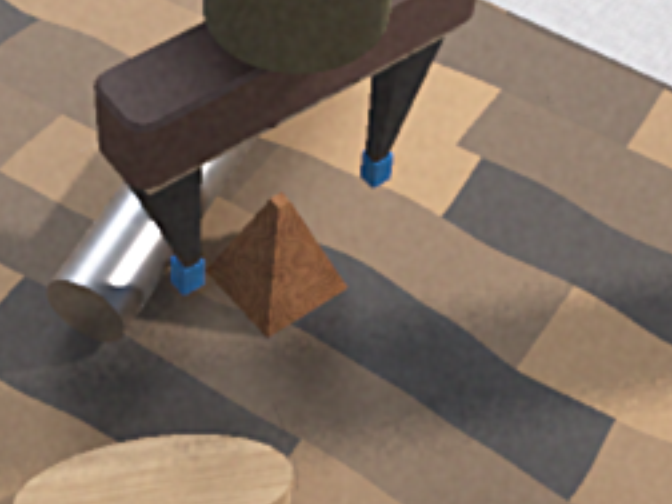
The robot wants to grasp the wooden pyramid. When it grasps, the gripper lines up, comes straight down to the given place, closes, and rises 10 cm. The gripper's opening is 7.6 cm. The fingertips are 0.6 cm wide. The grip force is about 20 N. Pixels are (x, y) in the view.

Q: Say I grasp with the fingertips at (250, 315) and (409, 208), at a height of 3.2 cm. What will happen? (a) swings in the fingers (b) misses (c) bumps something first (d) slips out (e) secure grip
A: b
